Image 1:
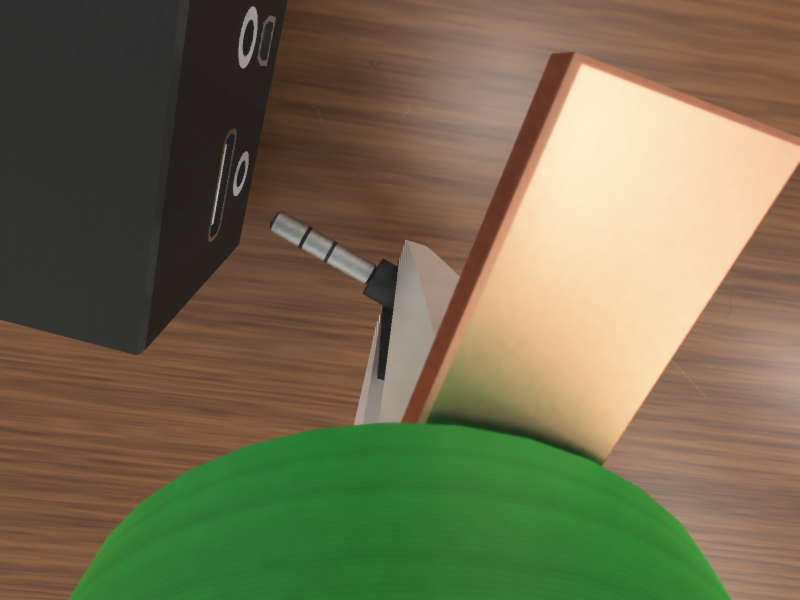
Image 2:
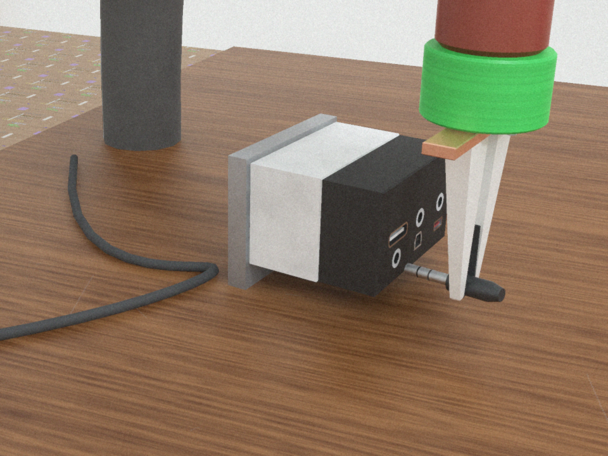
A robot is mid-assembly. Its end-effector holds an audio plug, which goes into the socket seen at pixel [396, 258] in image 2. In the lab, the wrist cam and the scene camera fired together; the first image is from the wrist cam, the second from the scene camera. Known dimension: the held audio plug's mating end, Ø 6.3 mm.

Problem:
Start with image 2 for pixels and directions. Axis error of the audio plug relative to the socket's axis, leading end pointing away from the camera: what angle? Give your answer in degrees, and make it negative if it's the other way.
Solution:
13

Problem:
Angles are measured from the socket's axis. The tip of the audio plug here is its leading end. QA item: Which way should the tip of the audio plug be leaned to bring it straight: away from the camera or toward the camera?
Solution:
The tip should be leaned 13° toward the camera.

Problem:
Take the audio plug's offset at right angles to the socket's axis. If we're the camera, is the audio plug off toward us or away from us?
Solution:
toward us

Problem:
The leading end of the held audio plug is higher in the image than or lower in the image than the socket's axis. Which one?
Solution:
Lower

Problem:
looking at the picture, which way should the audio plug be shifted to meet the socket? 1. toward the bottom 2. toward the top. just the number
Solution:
2
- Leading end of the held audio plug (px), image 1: [273, 219]
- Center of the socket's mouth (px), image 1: [240, 173]
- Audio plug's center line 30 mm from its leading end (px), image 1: [372, 276]
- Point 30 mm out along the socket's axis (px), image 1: [355, 210]
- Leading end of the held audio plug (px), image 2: [406, 268]
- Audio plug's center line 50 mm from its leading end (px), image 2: [483, 289]
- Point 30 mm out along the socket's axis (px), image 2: [445, 270]
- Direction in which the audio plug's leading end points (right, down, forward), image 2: [-0.74, -0.20, 0.64]
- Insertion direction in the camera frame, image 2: [-0.87, -0.22, 0.45]
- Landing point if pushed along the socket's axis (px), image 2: [389, 263]
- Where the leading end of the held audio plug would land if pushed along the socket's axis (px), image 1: [234, 207]

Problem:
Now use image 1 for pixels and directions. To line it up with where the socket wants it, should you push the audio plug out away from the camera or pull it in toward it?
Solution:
Pull in
